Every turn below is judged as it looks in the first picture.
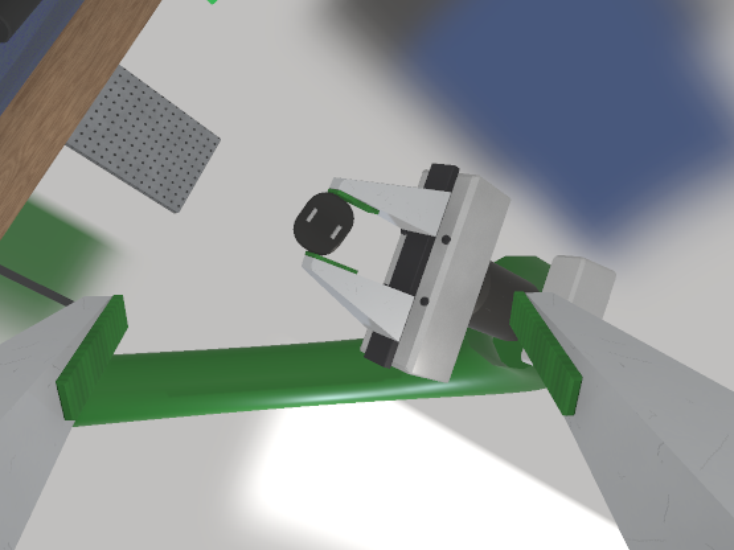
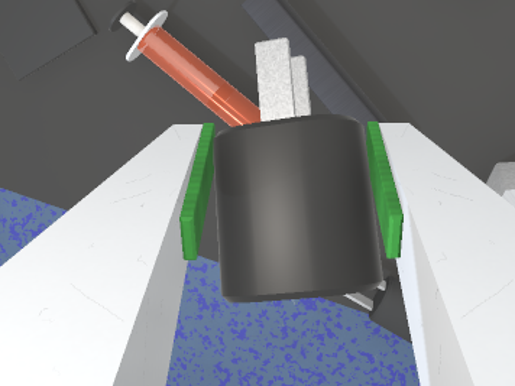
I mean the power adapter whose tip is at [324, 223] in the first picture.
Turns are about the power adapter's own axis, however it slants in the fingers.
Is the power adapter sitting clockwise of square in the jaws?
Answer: yes
